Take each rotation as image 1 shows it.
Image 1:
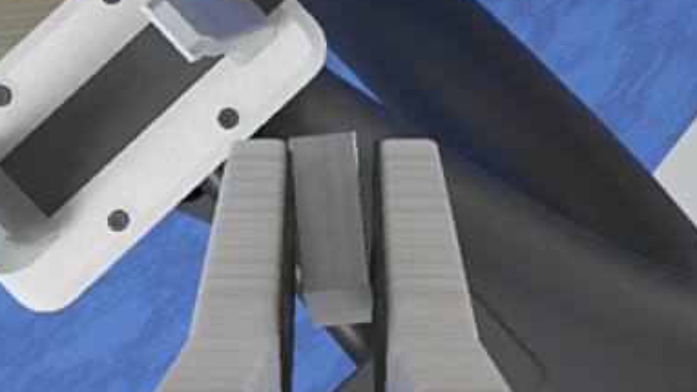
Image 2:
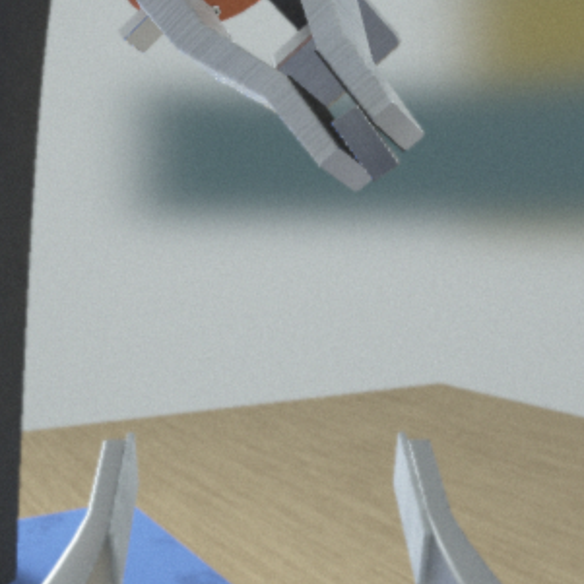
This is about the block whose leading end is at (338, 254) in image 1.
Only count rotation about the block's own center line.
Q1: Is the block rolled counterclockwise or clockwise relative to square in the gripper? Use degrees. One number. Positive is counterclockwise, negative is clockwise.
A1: 5
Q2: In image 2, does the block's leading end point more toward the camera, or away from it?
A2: Toward
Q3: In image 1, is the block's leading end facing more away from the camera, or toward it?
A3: Away
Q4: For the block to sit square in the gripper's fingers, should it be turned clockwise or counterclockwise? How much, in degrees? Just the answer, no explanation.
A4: Clockwise, 5 deg
